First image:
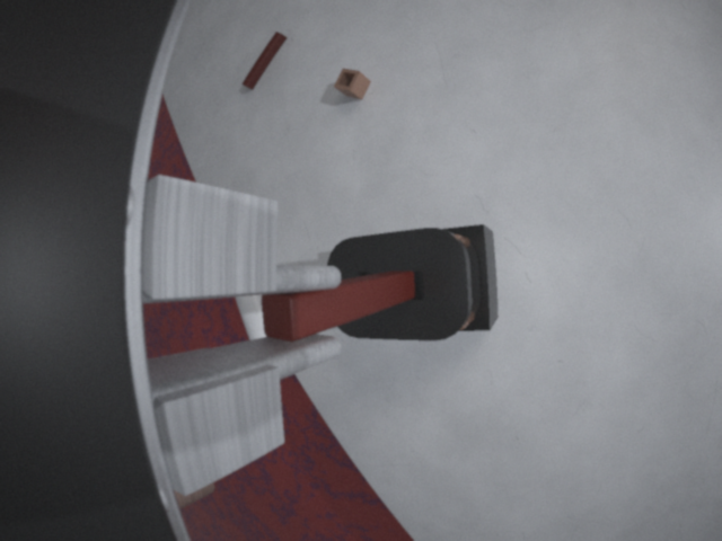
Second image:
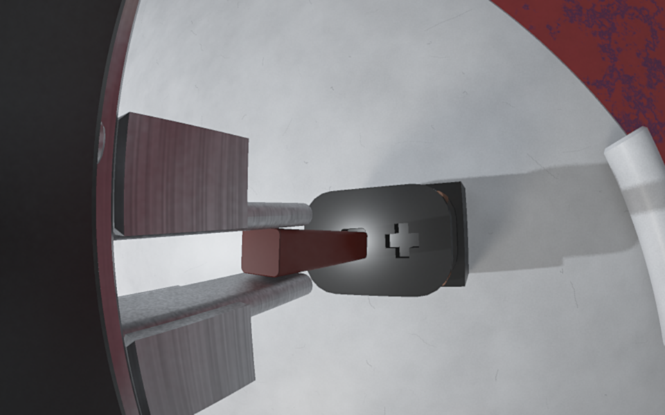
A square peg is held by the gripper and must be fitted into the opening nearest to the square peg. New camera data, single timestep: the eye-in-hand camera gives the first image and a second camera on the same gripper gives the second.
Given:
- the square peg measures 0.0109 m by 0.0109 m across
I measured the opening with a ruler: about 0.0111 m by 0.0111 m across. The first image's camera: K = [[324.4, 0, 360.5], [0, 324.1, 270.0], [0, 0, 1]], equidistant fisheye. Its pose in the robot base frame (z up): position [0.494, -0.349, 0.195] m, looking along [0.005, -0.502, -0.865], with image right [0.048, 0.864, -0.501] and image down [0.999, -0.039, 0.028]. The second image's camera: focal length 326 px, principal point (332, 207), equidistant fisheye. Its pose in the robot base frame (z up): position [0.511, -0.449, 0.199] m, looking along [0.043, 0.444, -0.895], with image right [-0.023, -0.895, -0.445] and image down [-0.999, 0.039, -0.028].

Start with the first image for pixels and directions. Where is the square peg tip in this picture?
(402, 284)
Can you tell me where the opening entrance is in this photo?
(409, 286)
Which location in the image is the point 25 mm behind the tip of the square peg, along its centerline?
(368, 293)
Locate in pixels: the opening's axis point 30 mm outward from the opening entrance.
(375, 292)
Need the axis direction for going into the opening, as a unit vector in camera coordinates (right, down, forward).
[0.50, -0.03, 0.86]
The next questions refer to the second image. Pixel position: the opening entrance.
(353, 242)
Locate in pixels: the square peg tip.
(354, 244)
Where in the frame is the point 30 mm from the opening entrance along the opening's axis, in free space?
(318, 248)
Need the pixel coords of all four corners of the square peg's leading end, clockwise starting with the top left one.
(342, 231), (368, 231), (367, 259), (341, 257)
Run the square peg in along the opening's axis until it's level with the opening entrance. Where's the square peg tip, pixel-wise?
(357, 244)
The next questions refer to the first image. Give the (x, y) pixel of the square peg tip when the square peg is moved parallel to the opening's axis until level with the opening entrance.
(405, 284)
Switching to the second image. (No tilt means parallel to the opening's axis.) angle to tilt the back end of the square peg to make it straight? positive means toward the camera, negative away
-4°
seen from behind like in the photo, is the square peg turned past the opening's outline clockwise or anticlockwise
clockwise
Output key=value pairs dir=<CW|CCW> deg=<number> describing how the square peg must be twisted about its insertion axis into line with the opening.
dir=CCW deg=4
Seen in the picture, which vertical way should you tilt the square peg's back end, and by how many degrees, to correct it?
Down, 2°
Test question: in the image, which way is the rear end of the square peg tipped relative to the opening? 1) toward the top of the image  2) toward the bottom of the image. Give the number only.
1
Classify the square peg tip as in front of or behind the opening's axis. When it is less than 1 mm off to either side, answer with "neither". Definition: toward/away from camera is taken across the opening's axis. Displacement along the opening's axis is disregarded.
In front
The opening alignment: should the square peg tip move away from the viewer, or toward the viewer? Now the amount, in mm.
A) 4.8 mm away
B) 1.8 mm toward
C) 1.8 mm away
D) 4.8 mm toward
C
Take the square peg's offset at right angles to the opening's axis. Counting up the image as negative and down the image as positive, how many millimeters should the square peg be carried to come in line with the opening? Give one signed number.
-1.2 mm
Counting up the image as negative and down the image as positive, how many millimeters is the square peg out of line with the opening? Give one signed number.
+1.2 mm
